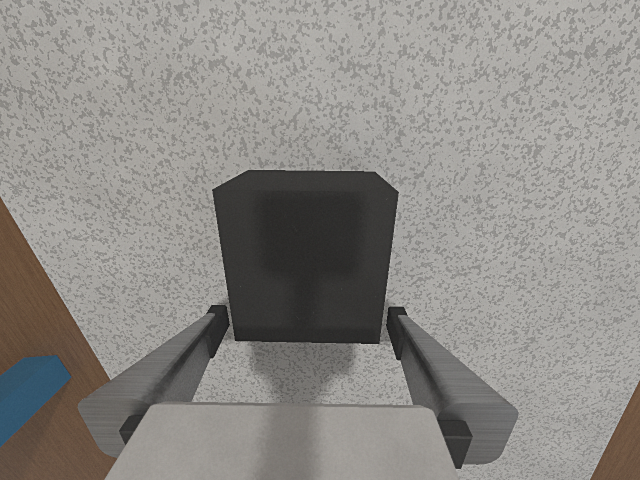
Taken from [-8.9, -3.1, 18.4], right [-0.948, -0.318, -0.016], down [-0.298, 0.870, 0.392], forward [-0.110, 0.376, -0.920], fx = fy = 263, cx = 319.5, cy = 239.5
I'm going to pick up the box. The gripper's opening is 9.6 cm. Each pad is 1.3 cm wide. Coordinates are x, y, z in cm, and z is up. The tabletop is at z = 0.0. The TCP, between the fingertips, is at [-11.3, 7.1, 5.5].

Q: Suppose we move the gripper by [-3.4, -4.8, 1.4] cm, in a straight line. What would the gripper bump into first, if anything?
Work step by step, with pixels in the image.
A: Path of the gripper's tip: [307, 315] to [397, 278]
Height above the table: 5.5 cm to 6.9 cm
After 0.7 cm, a finger hits the box at [233, 326].
Answer: The box
